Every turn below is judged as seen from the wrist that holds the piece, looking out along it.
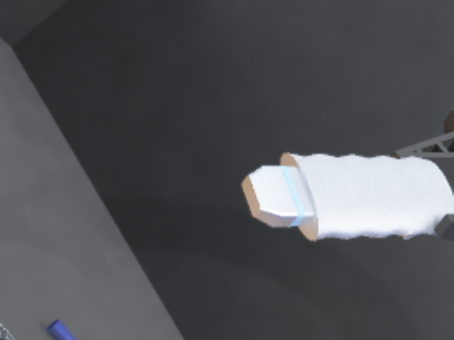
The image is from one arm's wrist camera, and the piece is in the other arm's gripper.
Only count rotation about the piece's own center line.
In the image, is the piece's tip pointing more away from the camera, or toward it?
toward
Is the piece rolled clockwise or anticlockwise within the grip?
anticlockwise
